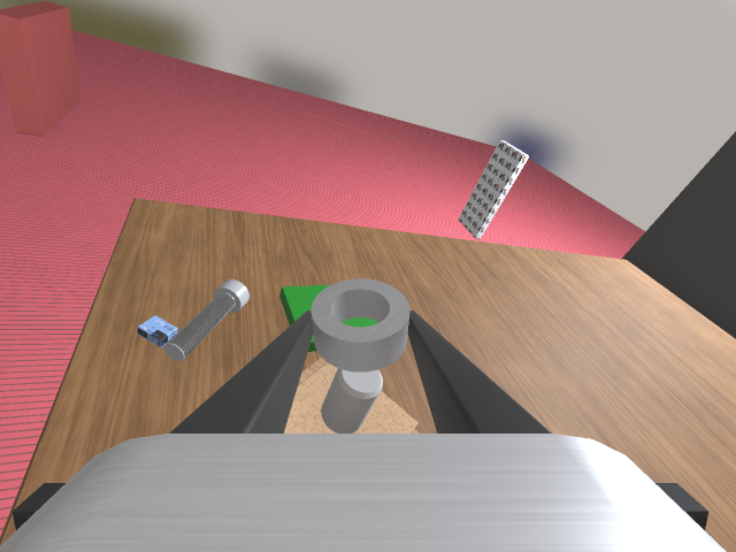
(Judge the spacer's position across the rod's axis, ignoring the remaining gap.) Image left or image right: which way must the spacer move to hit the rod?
Image right

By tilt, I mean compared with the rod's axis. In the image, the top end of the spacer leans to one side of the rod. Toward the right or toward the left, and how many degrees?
Toward the left, 17°

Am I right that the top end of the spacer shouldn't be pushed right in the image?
No

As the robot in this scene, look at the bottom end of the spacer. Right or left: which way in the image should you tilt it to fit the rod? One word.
left
